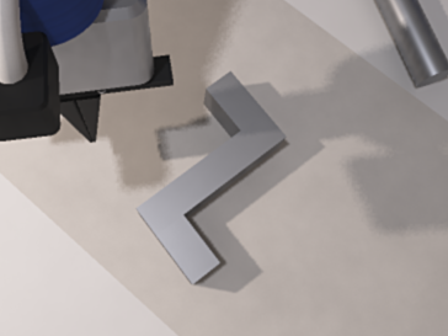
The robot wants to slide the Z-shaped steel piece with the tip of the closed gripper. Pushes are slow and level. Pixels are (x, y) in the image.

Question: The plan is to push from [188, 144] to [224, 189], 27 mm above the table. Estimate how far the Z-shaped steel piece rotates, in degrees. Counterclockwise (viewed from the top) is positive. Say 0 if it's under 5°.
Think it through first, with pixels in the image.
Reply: In the image, it goes mostly down.
The center of mass is at [211, 176].
The push's line passes through the center of mass.
Pushing down, through the center of mass, slides it with almost no turn.
Answer: 0
